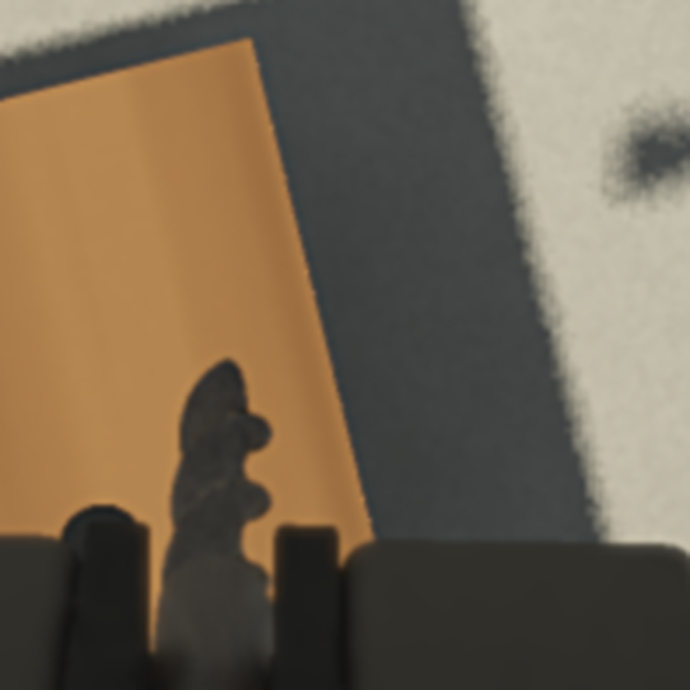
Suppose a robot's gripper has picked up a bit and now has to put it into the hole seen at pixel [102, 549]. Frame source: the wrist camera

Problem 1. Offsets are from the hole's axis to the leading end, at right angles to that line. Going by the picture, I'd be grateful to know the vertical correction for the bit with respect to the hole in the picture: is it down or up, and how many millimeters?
Down, 8.0 mm
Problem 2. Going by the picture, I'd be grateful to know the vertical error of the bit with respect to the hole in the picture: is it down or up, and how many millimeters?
Up, 8.0 mm
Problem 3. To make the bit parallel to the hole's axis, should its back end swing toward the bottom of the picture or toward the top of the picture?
up
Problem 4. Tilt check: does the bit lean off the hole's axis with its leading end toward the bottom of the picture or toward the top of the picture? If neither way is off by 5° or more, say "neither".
up
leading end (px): (227, 402)
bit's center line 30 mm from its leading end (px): (214, 609)
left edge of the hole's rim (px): (57, 549)
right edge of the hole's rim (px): (146, 549)
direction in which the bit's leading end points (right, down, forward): [0.00, -0.03, 1.00]
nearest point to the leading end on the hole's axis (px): (86, 581)
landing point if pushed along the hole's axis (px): (233, 384)
